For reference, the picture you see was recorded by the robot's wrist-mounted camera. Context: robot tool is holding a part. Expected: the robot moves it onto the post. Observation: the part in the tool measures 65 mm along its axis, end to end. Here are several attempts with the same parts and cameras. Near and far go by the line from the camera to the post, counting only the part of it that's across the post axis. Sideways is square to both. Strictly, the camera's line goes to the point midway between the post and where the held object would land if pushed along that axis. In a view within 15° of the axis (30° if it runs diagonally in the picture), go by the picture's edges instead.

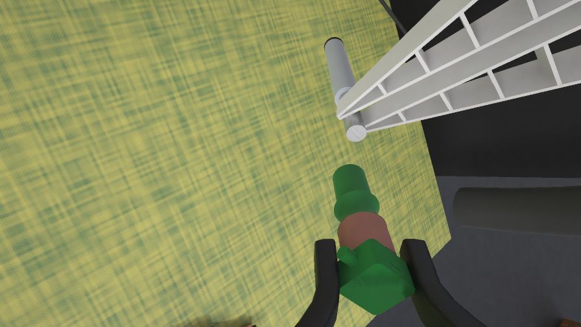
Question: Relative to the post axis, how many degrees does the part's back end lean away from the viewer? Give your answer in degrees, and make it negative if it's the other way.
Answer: -6.5
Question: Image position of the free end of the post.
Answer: [356, 133]
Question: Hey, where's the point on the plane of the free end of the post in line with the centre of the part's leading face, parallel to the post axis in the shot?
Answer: [341, 140]
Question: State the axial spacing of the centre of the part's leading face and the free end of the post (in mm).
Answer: 31

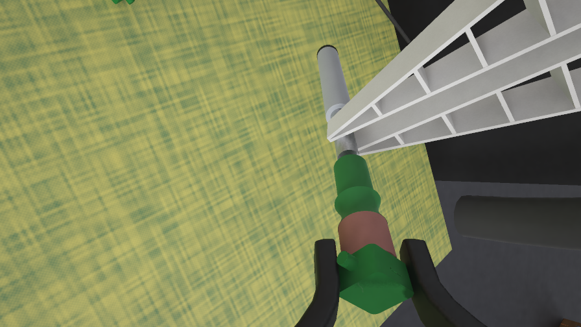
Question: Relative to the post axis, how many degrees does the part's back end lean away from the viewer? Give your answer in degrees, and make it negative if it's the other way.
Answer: 0.0
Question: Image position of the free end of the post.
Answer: [348, 158]
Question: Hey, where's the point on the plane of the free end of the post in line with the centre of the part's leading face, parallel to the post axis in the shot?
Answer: [348, 158]
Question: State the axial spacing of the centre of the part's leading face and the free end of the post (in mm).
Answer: 6

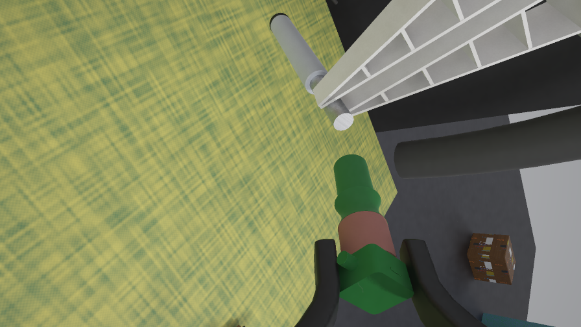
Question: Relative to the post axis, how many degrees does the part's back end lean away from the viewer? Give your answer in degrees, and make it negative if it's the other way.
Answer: -12.0
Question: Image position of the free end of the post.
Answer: [343, 122]
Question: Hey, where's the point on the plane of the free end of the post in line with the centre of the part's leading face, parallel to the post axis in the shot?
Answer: [331, 135]
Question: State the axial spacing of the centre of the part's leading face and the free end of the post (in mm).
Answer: 24

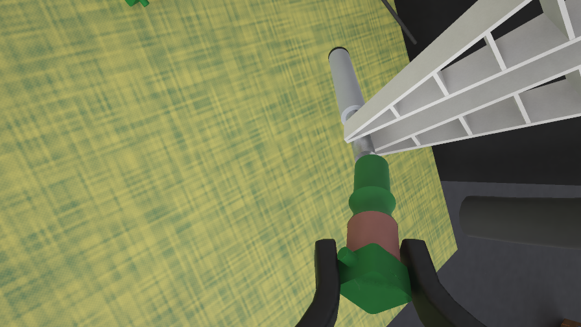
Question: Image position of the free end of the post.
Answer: [366, 159]
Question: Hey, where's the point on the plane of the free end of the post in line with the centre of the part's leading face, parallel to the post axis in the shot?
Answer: [368, 155]
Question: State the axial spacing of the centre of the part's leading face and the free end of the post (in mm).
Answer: 9
